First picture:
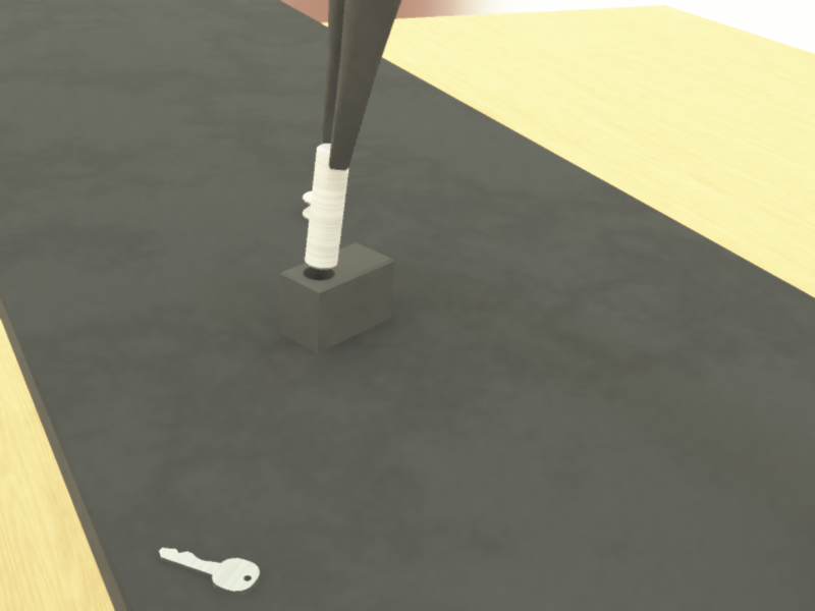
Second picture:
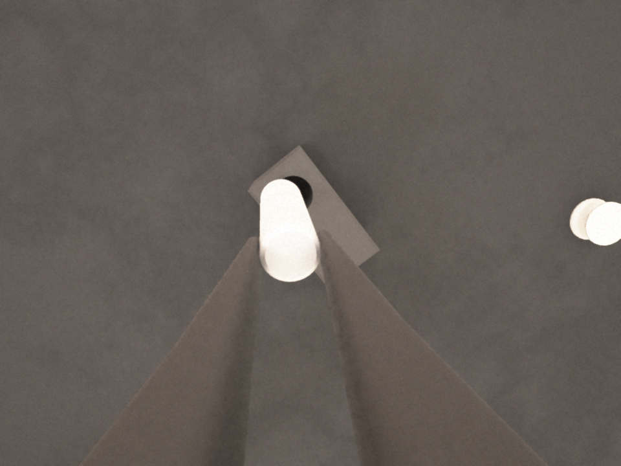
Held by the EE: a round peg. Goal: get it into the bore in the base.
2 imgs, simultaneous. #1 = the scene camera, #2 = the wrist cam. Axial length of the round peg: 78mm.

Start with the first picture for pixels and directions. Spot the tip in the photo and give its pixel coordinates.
(320,264)

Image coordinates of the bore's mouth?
(318,273)

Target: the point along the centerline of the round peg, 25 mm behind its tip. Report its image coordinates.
(324,227)

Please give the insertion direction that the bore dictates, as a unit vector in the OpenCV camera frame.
[-0.07, 0.88, 0.47]

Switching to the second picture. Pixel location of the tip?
(281,198)

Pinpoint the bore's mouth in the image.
(293,195)

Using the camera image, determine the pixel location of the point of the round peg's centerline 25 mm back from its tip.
(283,212)

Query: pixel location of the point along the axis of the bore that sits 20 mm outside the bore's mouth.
(293,201)

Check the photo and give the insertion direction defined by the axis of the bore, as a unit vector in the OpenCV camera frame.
[-0.05, -0.24, 0.97]

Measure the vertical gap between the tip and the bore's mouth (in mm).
9.6

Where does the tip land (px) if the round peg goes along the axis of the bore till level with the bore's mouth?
(281,195)

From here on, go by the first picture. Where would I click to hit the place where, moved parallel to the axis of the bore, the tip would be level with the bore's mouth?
(320,277)

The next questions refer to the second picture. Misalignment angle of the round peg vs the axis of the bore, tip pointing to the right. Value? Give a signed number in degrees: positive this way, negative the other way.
-3.4

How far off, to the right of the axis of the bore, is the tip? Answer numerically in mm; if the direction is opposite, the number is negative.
-6.4

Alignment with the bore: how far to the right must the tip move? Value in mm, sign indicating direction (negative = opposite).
+6.4

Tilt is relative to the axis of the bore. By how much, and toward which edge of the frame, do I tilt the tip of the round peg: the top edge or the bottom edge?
4.9° toward the bottom edge

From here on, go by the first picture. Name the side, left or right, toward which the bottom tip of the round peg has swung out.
left

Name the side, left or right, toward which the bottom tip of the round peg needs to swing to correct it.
right
